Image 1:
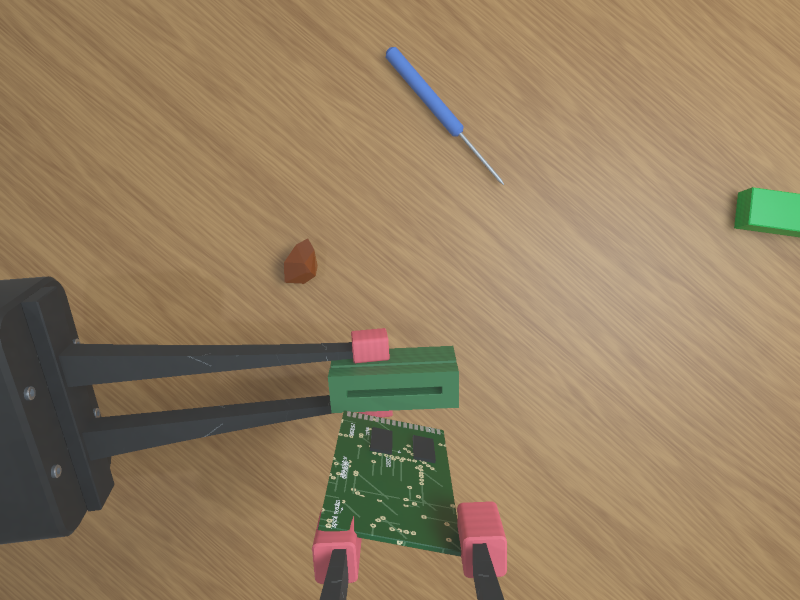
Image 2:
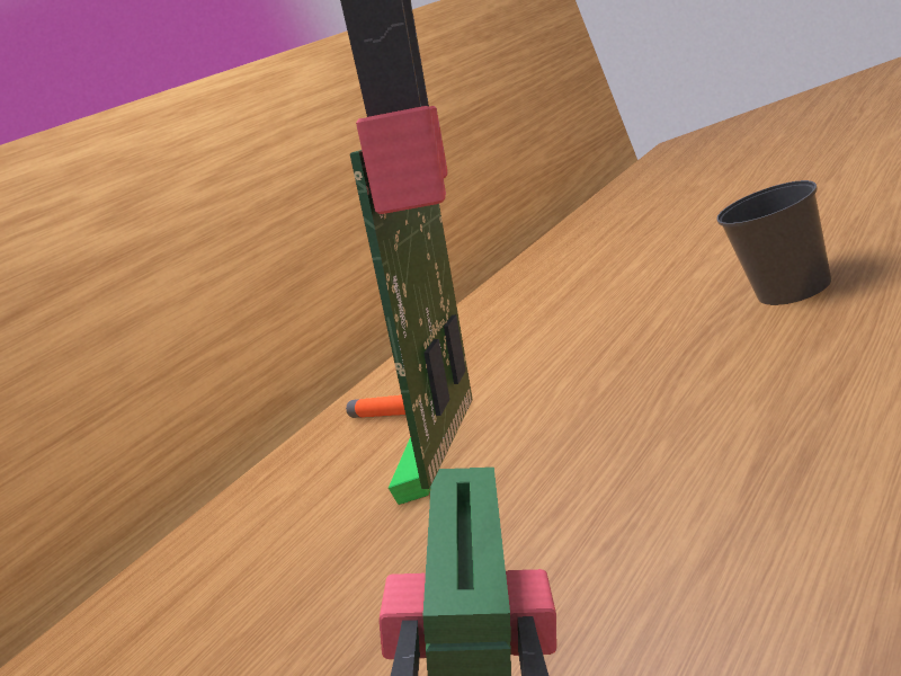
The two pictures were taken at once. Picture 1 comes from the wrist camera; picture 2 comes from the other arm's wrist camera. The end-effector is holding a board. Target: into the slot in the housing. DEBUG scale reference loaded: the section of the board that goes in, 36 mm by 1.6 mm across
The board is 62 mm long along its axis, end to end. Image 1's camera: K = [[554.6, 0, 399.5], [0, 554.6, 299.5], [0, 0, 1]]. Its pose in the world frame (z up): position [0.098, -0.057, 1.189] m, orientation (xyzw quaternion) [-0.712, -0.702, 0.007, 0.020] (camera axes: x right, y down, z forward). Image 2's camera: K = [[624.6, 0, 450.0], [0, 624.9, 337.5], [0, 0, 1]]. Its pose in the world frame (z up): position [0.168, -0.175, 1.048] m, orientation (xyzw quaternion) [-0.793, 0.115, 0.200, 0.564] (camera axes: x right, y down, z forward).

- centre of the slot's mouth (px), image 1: (394, 392)
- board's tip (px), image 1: (393, 421)
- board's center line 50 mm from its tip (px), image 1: (391, 510)
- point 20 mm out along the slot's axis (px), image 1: (394, 421)
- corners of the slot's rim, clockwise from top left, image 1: (346, 391), (441, 386), (442, 394), (346, 398)
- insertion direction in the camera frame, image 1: [-0.01, -0.37, 0.93]
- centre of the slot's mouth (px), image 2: (464, 529)
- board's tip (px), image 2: (450, 439)
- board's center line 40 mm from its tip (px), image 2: (416, 259)
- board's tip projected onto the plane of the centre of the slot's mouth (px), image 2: (455, 529)
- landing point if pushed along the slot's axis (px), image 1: (393, 387)

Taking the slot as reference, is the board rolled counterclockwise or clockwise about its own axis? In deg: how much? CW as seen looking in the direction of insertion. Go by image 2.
clockwise, 15°

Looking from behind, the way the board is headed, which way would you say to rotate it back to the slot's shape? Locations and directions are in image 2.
Counterclockwise.

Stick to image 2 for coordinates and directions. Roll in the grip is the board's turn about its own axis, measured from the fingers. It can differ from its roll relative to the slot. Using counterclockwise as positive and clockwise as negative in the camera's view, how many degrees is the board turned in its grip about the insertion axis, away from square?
-15°

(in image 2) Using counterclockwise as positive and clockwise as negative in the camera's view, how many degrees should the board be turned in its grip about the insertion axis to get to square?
+15°

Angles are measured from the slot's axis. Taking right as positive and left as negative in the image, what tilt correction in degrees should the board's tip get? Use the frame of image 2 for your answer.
-7°

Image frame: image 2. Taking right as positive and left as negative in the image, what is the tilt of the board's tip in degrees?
7°

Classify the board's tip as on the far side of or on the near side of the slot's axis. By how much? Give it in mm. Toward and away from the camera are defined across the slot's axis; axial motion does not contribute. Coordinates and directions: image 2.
near side, 0.1 mm
